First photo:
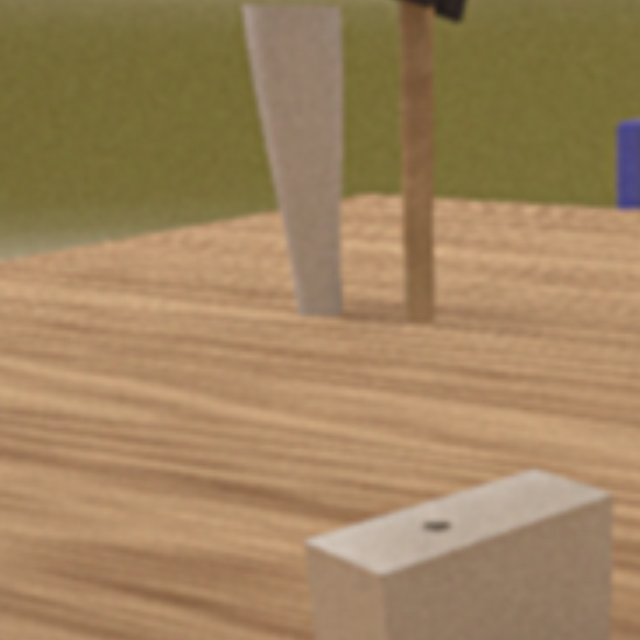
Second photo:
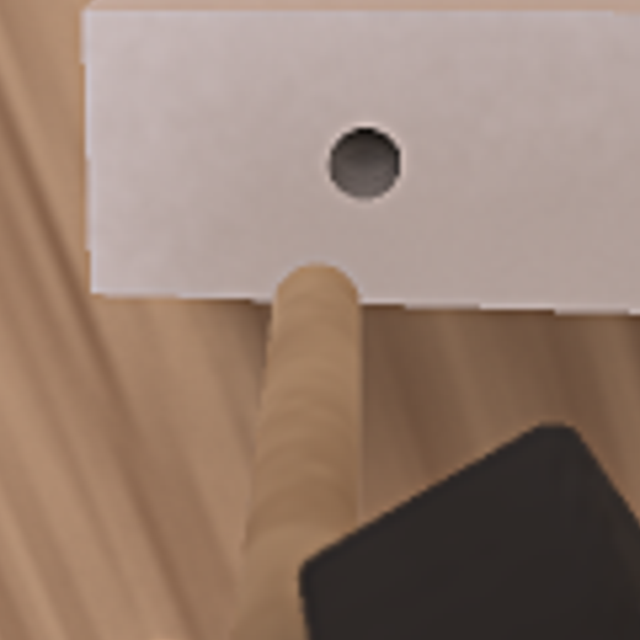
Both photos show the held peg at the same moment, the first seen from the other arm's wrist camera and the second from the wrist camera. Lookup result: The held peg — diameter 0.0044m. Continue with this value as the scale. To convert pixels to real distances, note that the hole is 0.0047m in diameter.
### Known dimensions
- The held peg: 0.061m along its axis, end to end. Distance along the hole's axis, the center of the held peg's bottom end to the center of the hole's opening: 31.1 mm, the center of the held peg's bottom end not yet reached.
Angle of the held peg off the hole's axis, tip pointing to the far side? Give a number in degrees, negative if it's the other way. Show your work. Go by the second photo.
Tip at [316, 304]
30 mm back along its center line: [301, 545]
If it were straight, that would be at [230, 570]
The difference has a component of 42.5 px to the near side
At about 22.74 px/mm, that's 42.5 / 22.74 = 1.9 mm
Its rear end leans asin(1.9 / 30) = 4° that way, so its tip points to the far side
So: 4

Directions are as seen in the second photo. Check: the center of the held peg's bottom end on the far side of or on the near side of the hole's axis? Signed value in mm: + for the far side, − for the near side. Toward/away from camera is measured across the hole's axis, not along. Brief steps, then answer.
The second photo: tip at [316, 304], hole at [364, 164]
The first photo: tip at [419, 321], hole at [436, 526]
Let g be the gap along the axis, d the offset away from the second photo's camera, and s the offset to the right in the second photo
s ≈ -0.2 mm
In the second photo it looks 7.3 mm out along the axis: 0.29 g + 0.96 d = 7.3
In the first photo it looks 29.8 mm out along the axis: 0.94 g - 0.32 d + 0.14 s = 29.8
Solving: g = 31.1 mm, d = -1.8 mm
So: -1.8

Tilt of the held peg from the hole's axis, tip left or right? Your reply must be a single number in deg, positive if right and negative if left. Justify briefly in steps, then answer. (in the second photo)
Tip at [316, 304]
30 mm back along its center line: [301, 545]
If it were straight, that would be at [230, 570]
The difference has a component of 59.5 px right
At about 25.64 px/mm, that's 59.5 / 25.64 = 2.3 mm
Its rear end leans asin(2.3 / 30) = 4° that way, so its tip points left
So: -4
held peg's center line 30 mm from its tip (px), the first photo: [417, 93]
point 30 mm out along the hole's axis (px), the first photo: [426, 332]
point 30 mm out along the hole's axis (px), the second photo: [310, 331]
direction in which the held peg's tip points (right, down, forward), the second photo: [0.15, -0.49, 0.86]
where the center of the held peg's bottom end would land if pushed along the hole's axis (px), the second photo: [371, 134]
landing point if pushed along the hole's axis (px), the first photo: [430, 522]
